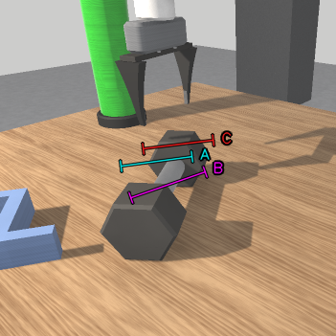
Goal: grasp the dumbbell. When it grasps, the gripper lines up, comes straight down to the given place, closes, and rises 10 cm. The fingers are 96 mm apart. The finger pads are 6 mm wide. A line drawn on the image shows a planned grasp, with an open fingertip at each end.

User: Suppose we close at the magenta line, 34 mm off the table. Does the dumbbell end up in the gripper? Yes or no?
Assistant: No
